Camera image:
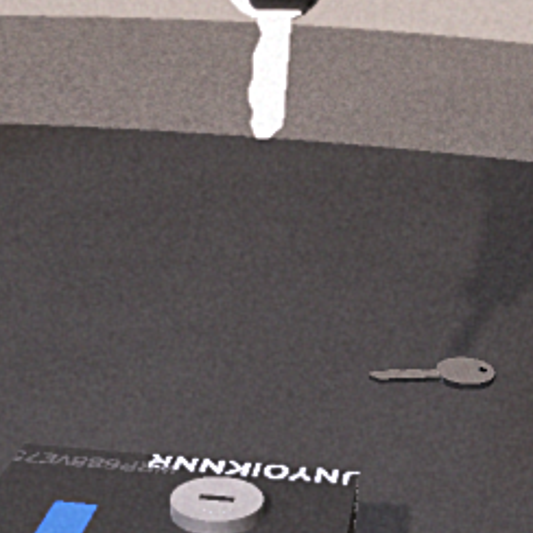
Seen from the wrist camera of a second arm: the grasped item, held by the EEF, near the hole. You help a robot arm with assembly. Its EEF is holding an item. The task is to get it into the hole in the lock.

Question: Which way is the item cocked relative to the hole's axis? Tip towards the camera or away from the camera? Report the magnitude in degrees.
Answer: Towards, 15°

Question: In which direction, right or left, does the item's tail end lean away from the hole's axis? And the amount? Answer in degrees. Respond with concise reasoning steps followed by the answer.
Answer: Tip at (263, 137)
20 mm back along its center line: (270, 47)
If it were straight, that would be at (266, 46)
The difference has a component of 4.5 px right
At about 4.68 px/mm, that's 4.5 / 4.68 = 1.0 mm
Its tail end leans asin(1.0 / 20) = 3° that way, so its tip points left
So: Right, 3°
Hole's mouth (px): (216, 498)
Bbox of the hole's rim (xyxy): [198, 494, 235, 502]
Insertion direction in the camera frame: [-0.05, 0.90, 0.44]
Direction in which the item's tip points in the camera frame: [-0.07, 0.98, 0.19]
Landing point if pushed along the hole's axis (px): (255, 500)
